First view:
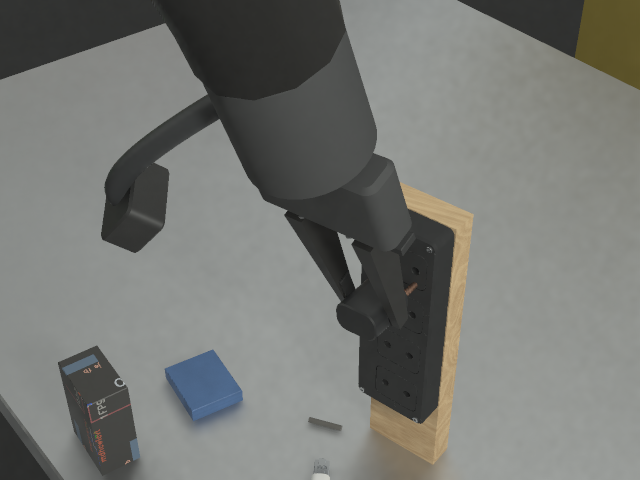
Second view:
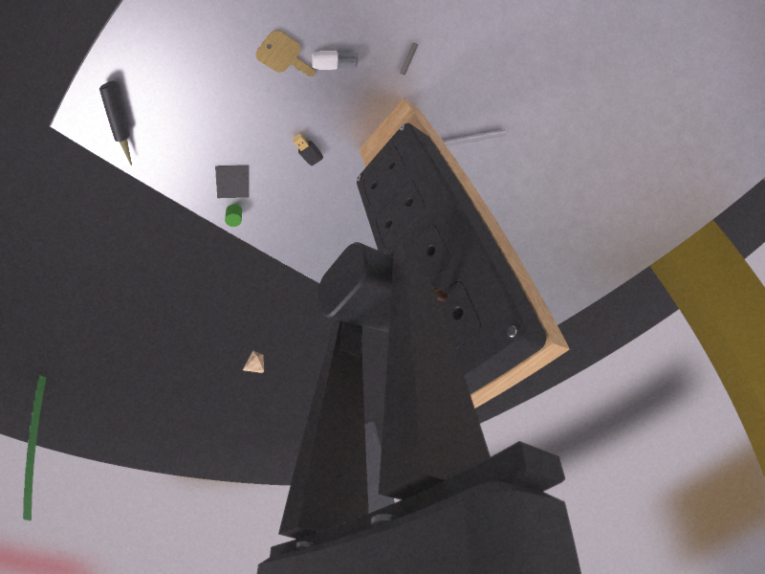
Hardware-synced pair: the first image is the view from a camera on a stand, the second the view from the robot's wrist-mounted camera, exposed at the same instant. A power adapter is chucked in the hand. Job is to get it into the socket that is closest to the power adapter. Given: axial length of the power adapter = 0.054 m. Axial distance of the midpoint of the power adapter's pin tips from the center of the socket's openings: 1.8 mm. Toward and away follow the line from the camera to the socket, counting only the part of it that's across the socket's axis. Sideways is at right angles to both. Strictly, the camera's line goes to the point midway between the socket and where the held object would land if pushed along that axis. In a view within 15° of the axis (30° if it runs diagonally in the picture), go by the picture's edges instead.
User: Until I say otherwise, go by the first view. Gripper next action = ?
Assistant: Turn the power adapter 3 degrees clockwise, as seen from its rear end. Move the power adapter 6.9 mm up in the image and 7.4 mm closer to the camera. Then push it straight in.
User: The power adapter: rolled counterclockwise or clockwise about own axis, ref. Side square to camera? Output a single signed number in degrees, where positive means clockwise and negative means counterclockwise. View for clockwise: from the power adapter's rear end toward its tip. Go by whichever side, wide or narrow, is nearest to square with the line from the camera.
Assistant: -35
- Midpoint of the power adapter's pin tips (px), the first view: (403, 279)
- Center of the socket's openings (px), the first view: (403, 265)
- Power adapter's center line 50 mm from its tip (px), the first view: (358, 319)
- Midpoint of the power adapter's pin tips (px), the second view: (431, 309)
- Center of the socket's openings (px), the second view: (443, 324)
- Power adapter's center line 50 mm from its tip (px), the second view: (346, 281)
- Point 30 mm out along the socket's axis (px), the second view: (396, 311)
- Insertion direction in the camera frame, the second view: [0.75, 0.25, 0.61]
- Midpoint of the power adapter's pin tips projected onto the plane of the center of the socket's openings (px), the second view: (433, 309)
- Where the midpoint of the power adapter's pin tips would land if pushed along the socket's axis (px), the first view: (405, 277)
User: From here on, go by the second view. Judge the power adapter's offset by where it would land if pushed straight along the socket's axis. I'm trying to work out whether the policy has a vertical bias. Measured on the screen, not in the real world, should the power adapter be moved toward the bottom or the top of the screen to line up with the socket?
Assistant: Bottom
